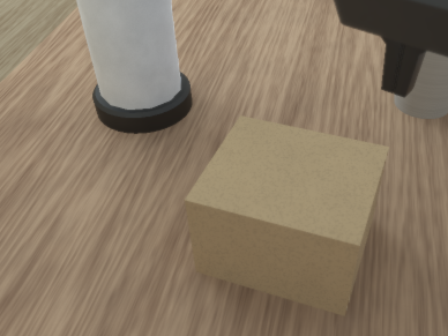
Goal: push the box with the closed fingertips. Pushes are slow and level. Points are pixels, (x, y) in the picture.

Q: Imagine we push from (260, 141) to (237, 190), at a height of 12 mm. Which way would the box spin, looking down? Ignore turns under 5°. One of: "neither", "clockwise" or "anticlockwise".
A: anticlockwise
